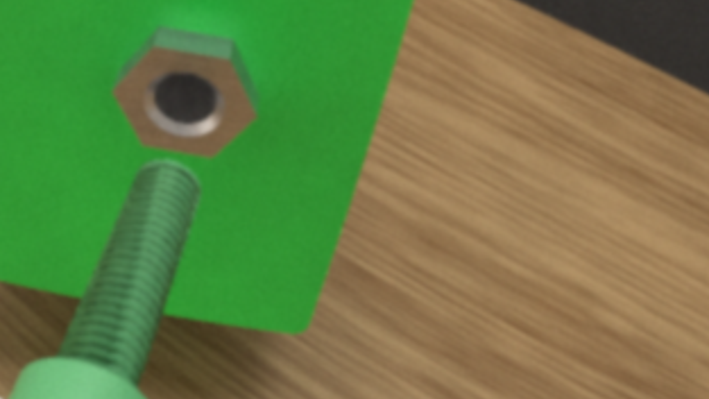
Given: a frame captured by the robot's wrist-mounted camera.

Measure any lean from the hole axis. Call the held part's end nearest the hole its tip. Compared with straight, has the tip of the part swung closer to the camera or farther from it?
farther
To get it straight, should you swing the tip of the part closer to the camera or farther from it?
closer
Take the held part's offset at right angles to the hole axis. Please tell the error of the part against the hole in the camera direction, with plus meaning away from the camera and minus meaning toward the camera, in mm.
-1.0 mm
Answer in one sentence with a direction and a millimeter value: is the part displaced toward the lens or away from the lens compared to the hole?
It is displaced 1.0 mm toward the lens.
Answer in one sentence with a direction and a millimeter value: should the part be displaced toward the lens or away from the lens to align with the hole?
It should be displaced 1.0 mm away from the lens.
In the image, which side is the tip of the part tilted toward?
Right
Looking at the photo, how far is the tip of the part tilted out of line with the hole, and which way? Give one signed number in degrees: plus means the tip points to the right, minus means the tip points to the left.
6°
